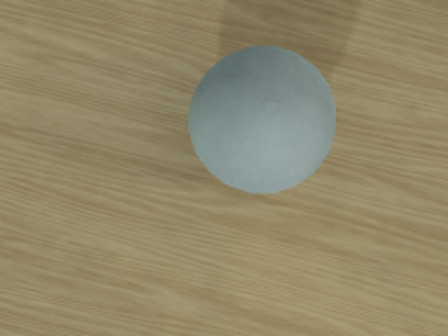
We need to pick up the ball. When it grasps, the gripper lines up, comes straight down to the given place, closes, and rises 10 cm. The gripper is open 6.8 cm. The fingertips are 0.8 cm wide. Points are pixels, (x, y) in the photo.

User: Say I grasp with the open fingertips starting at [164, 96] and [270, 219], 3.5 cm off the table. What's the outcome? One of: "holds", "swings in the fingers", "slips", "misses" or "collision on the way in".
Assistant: slips
